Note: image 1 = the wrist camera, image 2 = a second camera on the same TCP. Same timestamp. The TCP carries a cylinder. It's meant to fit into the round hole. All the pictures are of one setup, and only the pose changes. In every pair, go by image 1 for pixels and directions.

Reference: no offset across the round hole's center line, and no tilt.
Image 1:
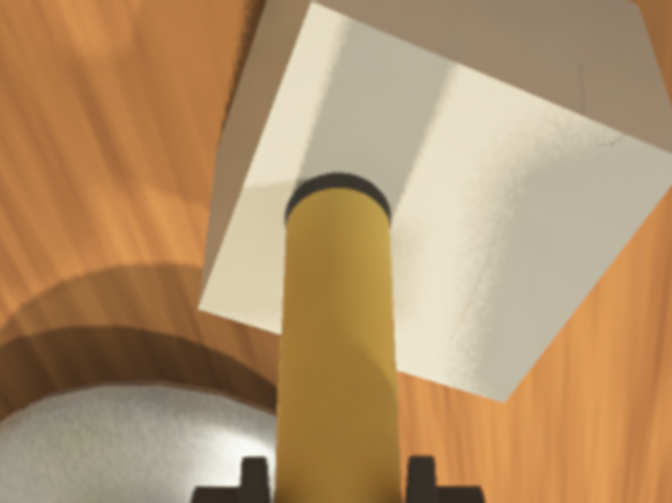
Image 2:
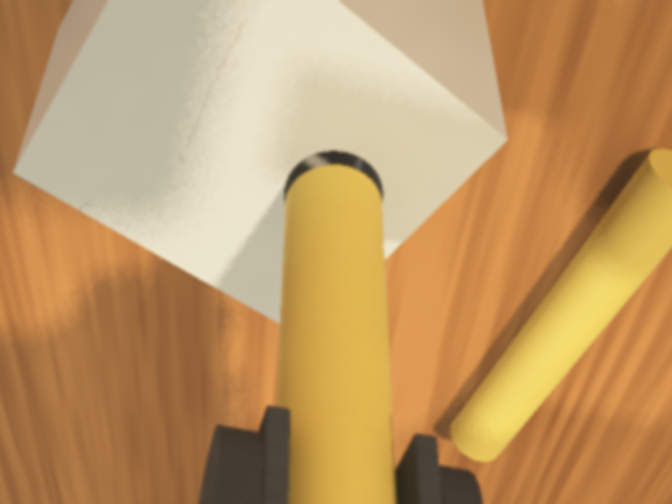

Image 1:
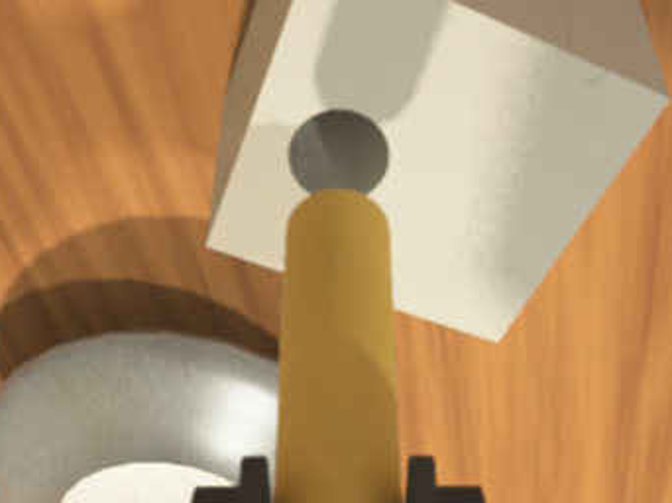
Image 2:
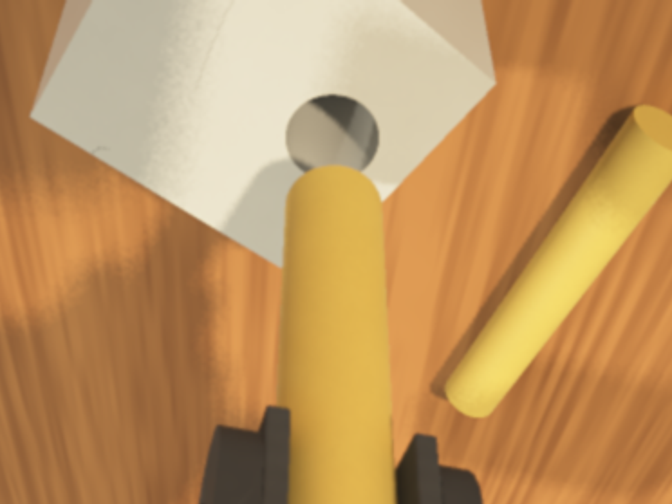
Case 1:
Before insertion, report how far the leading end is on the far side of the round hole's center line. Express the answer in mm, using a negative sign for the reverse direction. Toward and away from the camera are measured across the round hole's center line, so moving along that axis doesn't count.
0.2
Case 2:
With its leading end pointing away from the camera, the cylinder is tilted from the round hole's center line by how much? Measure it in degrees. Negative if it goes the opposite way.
0
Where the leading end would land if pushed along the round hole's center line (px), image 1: [338, 159]

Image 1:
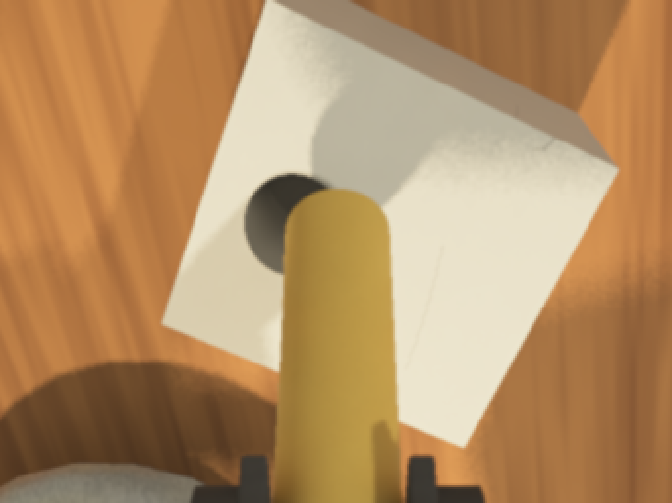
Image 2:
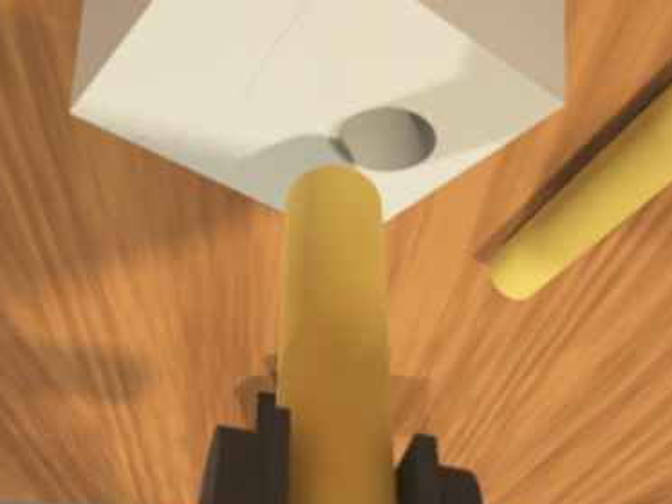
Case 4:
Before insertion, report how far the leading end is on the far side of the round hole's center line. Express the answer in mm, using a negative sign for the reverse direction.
-3.1
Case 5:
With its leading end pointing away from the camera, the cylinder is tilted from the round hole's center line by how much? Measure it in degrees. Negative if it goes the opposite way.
-20
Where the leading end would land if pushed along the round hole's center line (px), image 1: [341, 212]

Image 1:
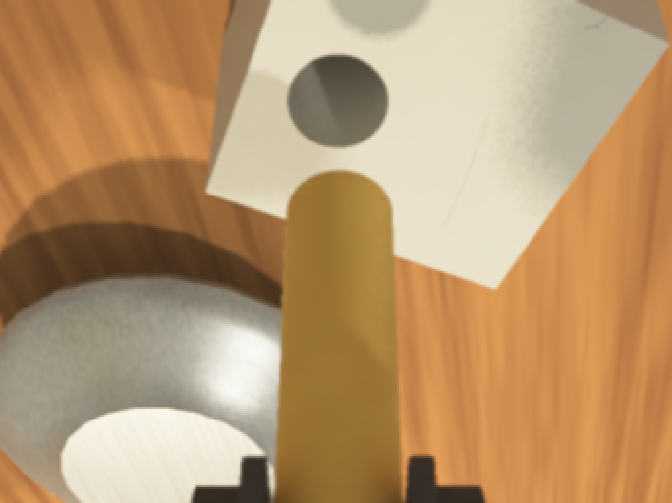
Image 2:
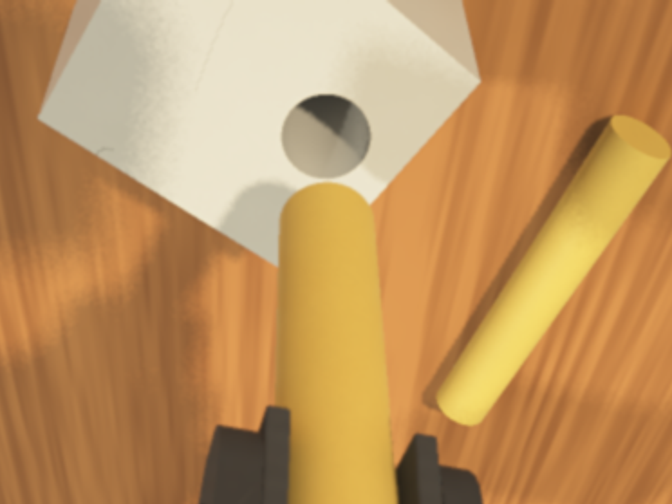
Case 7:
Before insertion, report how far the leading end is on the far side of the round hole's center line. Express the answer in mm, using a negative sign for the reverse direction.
0.0
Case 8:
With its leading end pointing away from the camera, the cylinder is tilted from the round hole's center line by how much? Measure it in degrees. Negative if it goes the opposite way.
0
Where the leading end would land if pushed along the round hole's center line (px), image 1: [340, 103]
